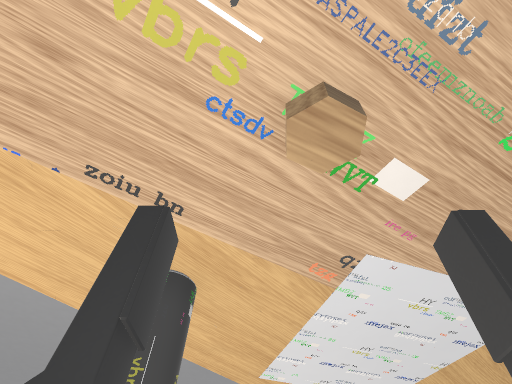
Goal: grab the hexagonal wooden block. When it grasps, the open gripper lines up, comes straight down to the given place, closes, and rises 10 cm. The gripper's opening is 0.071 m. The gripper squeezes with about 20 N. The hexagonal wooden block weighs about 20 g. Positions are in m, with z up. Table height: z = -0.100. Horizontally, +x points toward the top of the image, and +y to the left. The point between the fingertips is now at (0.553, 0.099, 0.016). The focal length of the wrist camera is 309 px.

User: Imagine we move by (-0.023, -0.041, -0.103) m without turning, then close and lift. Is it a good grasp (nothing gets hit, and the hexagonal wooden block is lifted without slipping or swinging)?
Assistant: No.
